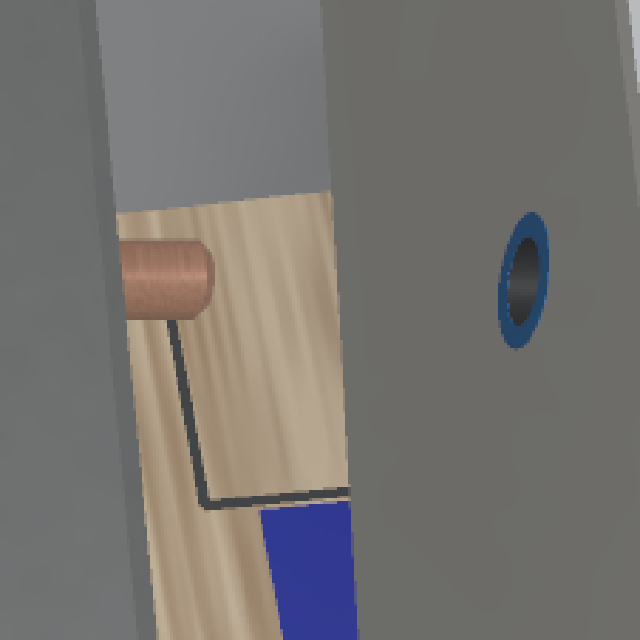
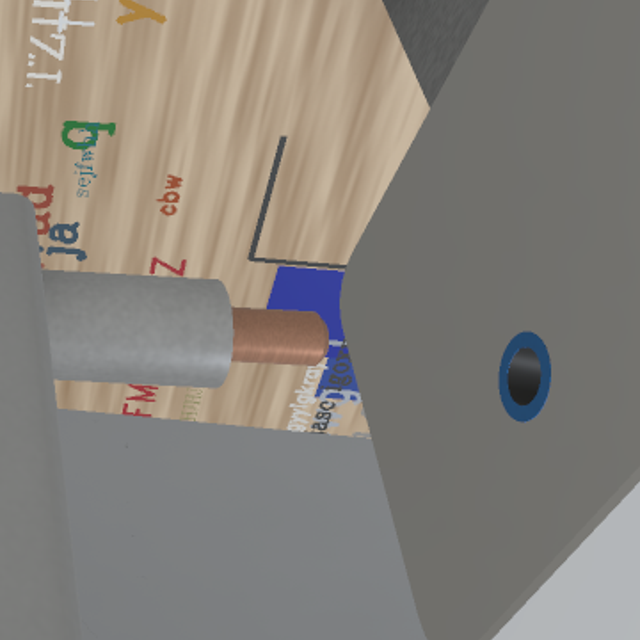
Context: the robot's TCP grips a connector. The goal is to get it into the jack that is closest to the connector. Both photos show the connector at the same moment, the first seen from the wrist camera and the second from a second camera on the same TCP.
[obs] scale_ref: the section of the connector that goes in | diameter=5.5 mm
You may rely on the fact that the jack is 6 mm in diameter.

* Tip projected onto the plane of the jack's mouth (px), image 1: [523, 281]
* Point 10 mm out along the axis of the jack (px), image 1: [372, 280]
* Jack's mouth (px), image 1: [523, 281]
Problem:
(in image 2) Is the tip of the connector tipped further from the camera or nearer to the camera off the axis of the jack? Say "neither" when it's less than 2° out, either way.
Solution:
neither
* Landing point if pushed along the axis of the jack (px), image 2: [523, 376]
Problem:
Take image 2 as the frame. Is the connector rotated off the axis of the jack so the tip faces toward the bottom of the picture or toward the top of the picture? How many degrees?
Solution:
Up, 7°
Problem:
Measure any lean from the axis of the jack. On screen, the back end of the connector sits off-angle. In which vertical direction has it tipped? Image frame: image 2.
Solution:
Down
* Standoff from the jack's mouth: 21.2 mm
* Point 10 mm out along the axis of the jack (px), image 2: [428, 358]
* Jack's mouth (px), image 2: [524, 376]
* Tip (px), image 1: [206, 279]
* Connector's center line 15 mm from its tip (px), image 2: [176, 331]
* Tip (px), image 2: [321, 339]
